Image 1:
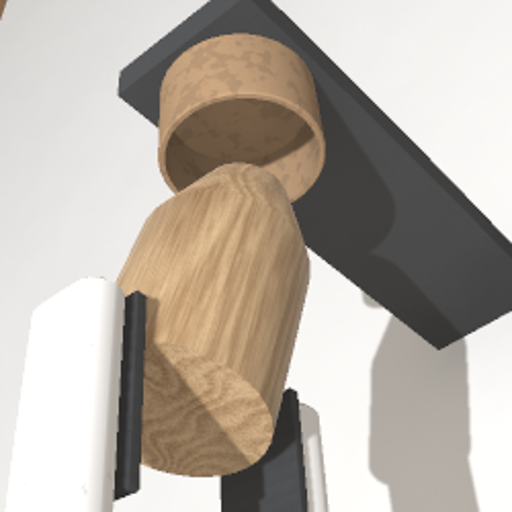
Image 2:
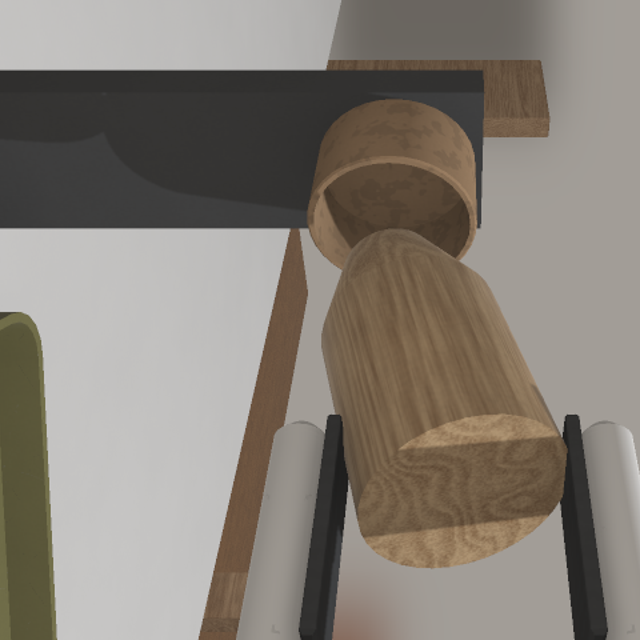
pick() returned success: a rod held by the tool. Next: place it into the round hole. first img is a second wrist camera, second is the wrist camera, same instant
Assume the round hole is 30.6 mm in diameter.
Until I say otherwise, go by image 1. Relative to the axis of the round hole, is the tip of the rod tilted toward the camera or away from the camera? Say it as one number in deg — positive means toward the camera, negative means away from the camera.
-8
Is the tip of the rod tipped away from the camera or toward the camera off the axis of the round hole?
away
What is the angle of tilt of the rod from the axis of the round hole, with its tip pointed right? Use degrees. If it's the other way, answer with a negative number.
14
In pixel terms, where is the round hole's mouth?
[242, 159]
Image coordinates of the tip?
[244, 200]
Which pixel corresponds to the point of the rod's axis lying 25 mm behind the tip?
[214, 288]
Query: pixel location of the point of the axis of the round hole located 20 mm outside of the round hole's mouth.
[247, 233]
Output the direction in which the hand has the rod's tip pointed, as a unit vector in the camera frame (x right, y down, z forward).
[0.25, -0.50, 0.83]
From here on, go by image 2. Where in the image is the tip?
[389, 266]
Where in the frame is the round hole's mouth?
[392, 225]
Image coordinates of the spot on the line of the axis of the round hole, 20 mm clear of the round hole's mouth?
[386, 299]
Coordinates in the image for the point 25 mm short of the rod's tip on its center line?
[420, 357]
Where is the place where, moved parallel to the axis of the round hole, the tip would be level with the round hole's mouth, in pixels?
[392, 225]
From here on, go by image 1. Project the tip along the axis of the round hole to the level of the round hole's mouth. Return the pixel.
[241, 159]
